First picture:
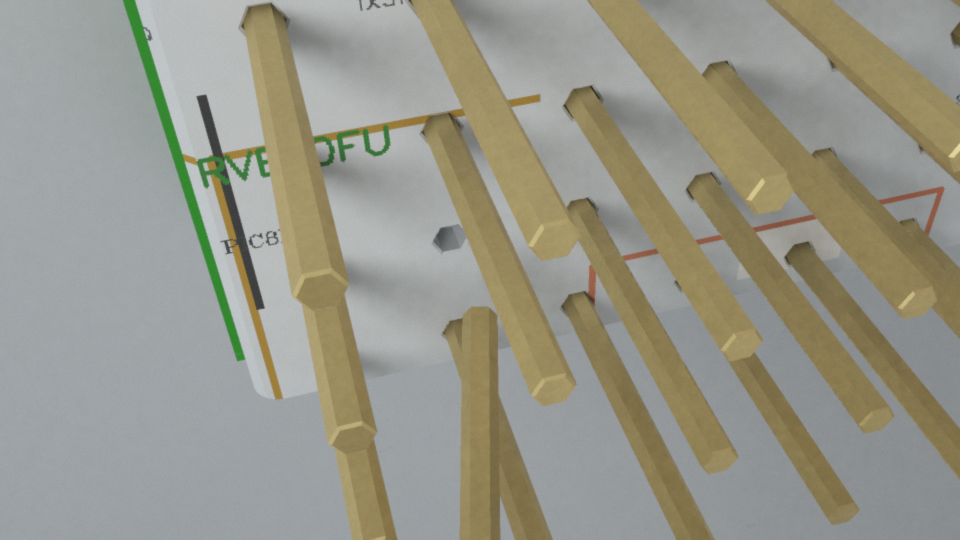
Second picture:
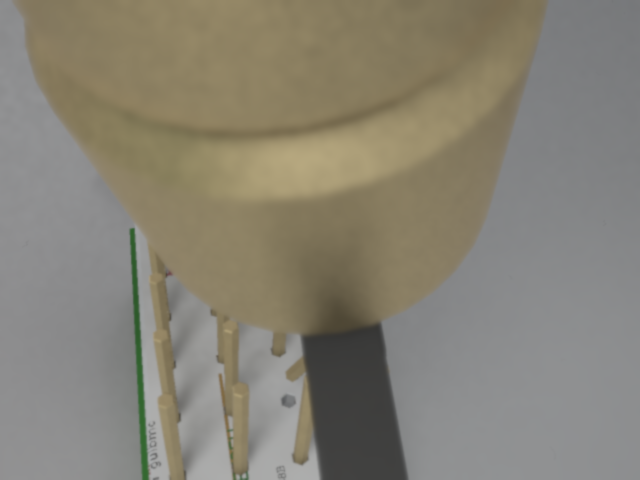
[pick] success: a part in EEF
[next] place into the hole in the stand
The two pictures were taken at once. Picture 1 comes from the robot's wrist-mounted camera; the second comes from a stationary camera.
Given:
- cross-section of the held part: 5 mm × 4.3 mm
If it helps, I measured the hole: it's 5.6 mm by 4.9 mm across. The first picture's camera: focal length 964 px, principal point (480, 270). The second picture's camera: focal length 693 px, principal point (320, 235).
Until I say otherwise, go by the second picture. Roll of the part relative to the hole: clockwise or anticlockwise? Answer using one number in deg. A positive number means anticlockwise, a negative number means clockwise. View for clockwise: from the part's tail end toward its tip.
-1
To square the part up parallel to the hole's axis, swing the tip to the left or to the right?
Right
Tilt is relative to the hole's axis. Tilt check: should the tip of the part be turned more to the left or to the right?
right
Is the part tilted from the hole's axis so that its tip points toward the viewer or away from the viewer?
Away
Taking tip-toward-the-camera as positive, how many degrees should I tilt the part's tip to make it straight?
11 degrees
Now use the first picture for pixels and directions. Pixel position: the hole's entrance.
(451, 239)
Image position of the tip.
(480, 313)
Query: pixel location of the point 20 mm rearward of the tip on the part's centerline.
(480, 444)
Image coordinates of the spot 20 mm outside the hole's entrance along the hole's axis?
(485, 328)
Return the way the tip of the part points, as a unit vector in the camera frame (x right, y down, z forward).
[0.00, -0.82, 0.57]
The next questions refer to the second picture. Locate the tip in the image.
(291, 375)
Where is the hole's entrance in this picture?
(288, 400)
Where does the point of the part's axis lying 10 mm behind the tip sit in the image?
(301, 366)
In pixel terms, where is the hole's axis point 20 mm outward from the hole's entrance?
(292, 370)
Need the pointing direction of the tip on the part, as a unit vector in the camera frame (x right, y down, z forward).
[-0.36, 0.45, 0.81]
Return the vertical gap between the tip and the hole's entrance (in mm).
17.0
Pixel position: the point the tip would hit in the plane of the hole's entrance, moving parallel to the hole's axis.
(288, 400)
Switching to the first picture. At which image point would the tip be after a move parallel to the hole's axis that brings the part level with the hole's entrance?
(451, 239)
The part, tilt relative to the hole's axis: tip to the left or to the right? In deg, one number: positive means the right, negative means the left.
18
